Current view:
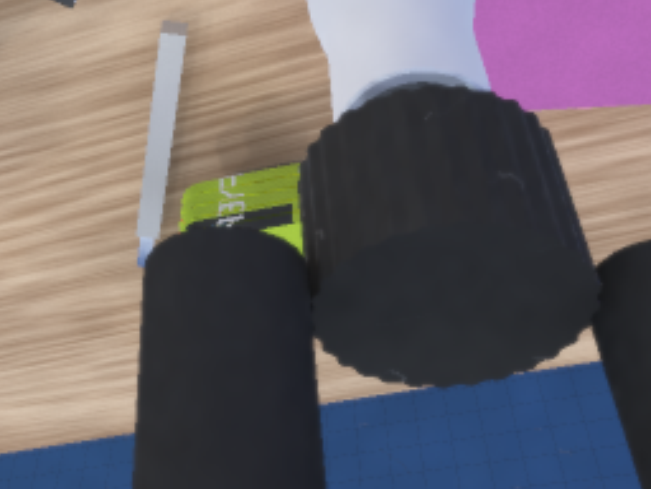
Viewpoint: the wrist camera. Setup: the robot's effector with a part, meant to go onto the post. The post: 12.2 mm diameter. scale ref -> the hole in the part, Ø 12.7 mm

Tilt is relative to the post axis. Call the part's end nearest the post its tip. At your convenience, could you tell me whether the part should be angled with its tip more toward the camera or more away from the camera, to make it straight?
Away

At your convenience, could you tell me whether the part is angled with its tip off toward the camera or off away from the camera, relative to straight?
Toward
